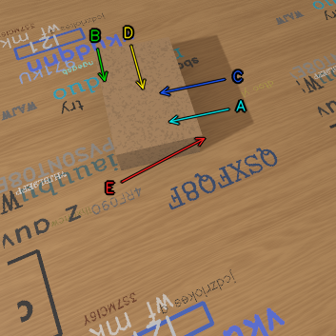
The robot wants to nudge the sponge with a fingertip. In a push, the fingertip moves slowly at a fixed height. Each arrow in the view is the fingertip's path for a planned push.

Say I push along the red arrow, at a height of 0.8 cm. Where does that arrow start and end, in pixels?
From (121, 181) to (204, 138)

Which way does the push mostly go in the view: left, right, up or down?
right

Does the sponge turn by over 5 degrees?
Yes
